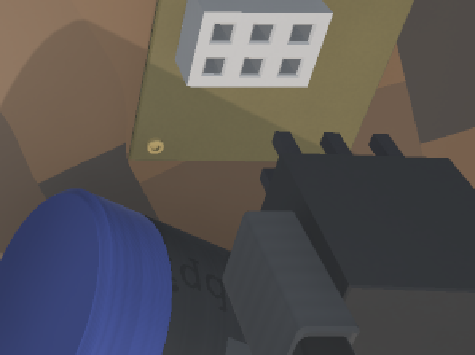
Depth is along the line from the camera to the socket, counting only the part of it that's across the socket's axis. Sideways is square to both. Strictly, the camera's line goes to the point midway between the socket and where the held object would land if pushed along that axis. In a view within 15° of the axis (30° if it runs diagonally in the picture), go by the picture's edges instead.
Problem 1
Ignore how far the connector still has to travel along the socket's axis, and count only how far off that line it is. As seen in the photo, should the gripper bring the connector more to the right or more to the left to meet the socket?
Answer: It should bring it more to the right.
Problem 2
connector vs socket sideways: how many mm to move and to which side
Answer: 0.8 mm, right
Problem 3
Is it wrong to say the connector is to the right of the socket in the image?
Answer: Yes
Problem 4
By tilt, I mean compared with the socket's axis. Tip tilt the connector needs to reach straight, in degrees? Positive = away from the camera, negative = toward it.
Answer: -2°
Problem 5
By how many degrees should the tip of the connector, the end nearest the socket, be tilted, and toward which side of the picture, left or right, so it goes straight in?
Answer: 2° to the left
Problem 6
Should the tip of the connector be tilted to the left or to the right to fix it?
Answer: The tip should be tilted to the left.
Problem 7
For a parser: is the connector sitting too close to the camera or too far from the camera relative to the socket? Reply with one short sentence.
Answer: It is too far from the camera.
